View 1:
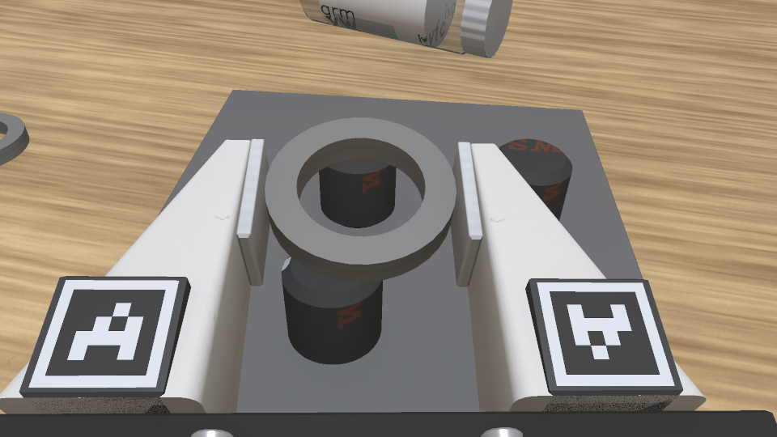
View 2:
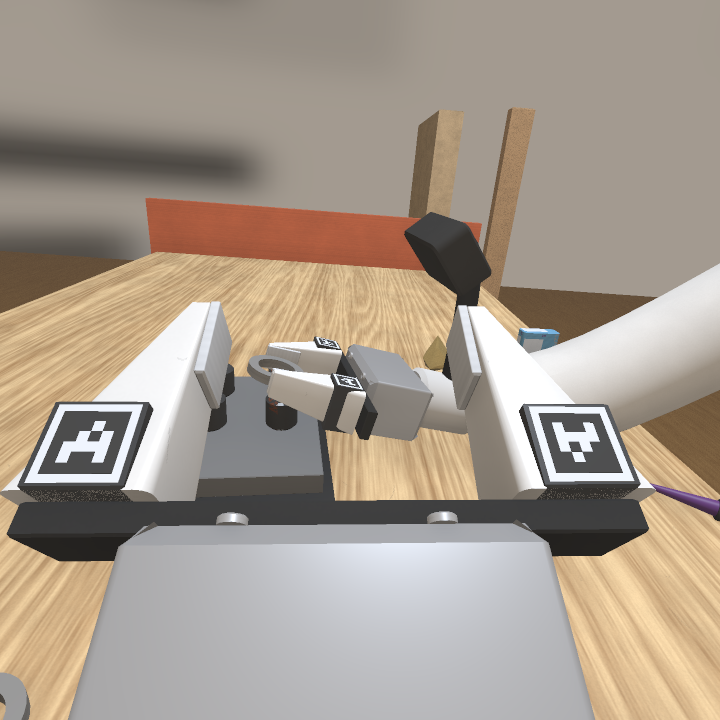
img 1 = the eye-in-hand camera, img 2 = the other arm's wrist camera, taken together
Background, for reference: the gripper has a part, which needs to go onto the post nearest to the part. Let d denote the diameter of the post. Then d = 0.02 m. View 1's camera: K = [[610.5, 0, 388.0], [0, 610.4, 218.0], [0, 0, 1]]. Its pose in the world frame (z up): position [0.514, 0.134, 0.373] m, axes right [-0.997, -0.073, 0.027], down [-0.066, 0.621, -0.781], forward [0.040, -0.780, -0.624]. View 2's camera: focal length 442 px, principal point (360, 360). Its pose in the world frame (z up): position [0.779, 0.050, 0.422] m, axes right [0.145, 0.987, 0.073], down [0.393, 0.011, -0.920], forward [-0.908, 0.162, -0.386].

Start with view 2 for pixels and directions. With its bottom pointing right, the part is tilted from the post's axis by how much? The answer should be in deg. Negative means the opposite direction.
-14
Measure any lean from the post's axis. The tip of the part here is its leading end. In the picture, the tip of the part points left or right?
left
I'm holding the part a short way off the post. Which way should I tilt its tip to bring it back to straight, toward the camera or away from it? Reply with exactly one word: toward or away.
away
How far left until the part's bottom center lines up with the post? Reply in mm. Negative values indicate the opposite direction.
-4
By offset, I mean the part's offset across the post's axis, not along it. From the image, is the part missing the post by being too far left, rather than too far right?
Yes
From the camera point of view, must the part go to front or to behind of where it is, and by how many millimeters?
To front, 5 mm
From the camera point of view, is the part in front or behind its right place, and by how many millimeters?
Behind, 5 mm
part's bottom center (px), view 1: (361, 204)
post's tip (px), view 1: (332, 263)
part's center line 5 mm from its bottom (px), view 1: (361, 187)
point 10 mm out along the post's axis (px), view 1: (330, 223)
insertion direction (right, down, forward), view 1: [-0.03, 0.78, 0.62]
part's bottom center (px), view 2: (274, 375)
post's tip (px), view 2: (281, 395)
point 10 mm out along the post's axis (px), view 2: (281, 381)
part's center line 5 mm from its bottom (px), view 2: (276, 368)
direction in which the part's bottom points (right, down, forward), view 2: [-0.31, 0.90, 0.30]
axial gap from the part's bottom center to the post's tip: 11 mm
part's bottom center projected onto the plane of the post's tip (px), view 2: (274, 391)
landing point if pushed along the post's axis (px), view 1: (361, 249)
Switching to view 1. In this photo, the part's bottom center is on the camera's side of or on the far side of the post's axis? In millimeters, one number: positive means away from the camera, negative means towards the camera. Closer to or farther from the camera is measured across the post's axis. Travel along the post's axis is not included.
+4
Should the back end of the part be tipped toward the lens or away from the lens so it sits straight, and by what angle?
Away from the lens, 14°
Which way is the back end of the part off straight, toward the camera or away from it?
Toward the camera, by 14°.
